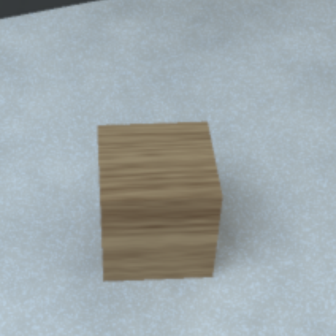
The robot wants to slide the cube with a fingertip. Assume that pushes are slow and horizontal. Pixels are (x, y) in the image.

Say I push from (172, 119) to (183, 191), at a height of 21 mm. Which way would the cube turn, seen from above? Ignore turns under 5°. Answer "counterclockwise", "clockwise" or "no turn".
clockwise
